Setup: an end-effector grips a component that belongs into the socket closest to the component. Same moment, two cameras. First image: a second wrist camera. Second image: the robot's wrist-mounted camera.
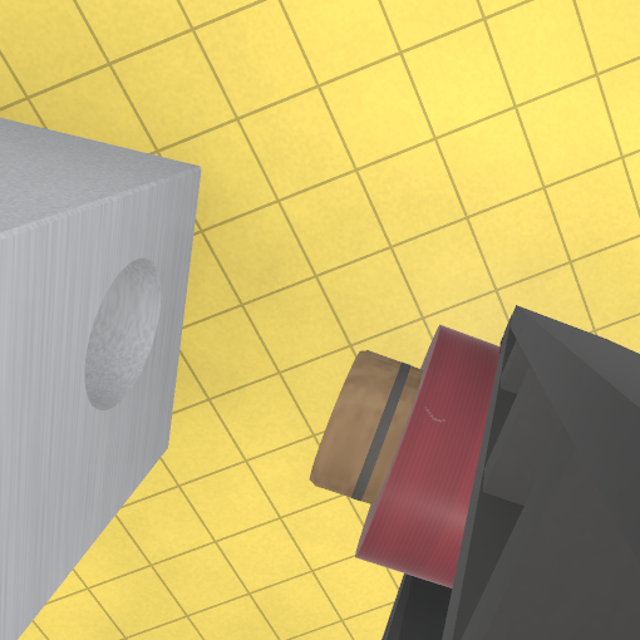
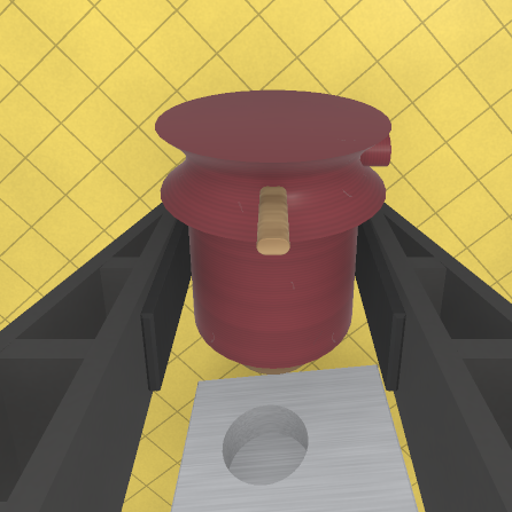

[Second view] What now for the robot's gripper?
Swing the component's rear end 6 degrees left and 5 degrees away from the camera, pivoting on its tip. Shift the component 5 mm left and 2 mm away from the camera. Then slide it straight in.
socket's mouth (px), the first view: x=126, y=333
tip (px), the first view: x=336, y=414
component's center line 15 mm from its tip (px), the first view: x=439, y=449
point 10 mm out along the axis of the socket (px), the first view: x=206, y=349
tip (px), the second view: x=273, y=339
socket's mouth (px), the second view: x=265, y=441
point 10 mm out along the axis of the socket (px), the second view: x=259, y=406
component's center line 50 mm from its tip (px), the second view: x=273, y=118
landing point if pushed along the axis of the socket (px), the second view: x=287, y=443
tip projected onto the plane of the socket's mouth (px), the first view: x=120, y=371
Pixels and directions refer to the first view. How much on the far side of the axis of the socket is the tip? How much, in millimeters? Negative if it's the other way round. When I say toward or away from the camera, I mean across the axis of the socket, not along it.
+2
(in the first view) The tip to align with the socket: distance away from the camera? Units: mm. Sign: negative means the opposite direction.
-2
